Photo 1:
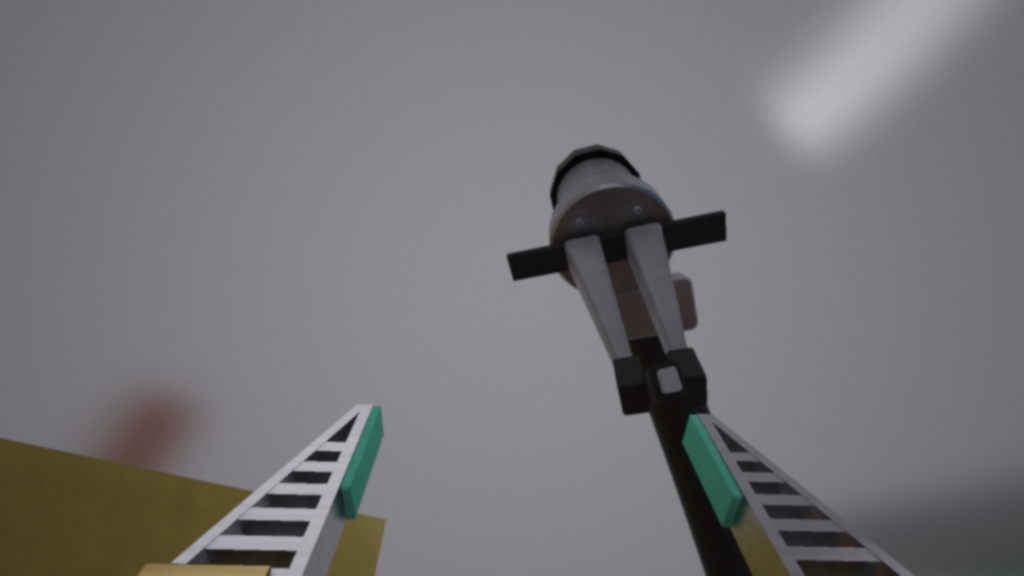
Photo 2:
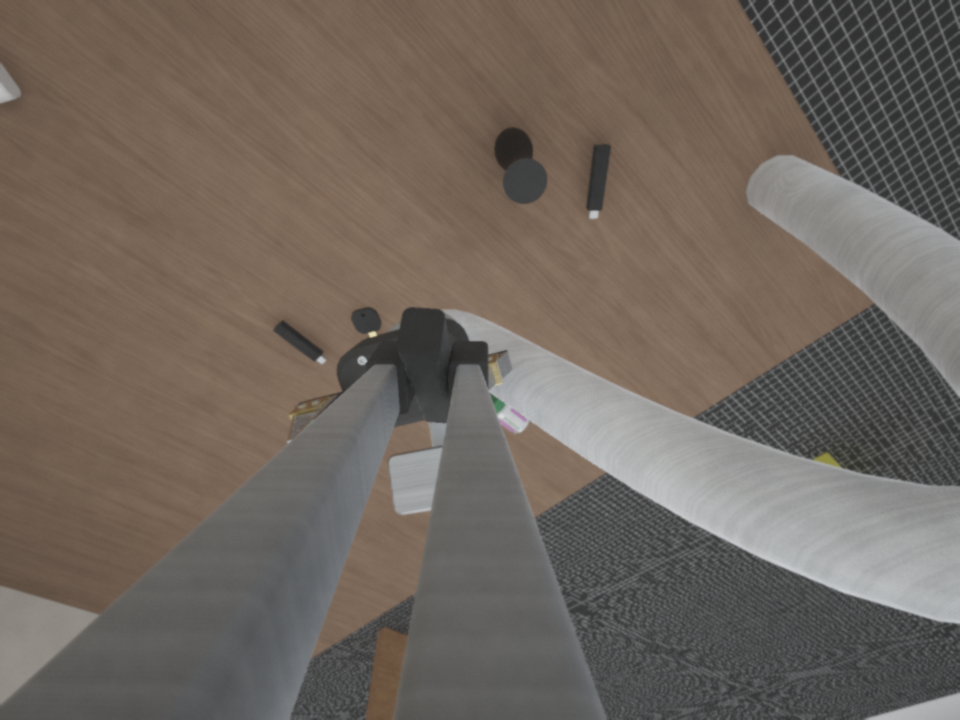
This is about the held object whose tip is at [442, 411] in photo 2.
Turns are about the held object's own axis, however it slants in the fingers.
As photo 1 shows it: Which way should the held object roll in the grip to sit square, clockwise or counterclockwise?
clockwise

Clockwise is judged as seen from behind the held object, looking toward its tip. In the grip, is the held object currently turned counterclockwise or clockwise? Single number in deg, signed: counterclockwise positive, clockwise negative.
-4
